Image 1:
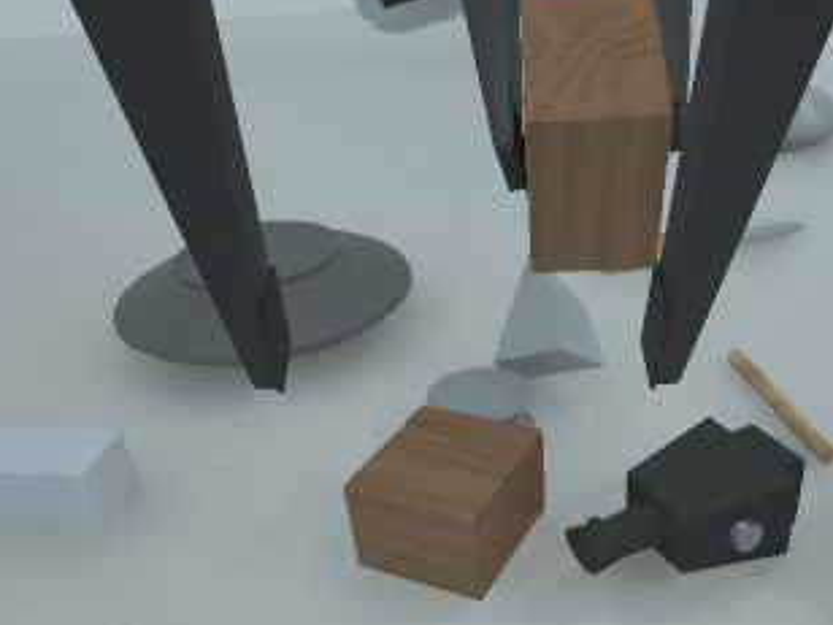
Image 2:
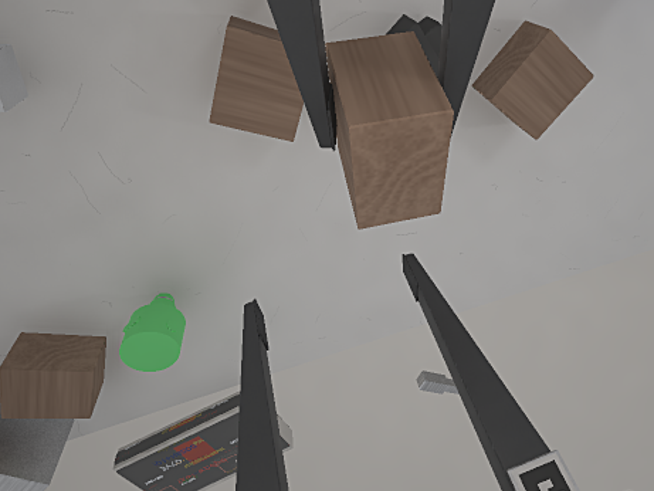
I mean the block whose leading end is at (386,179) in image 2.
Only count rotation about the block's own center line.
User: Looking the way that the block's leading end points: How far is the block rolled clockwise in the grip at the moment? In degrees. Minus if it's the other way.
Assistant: -13
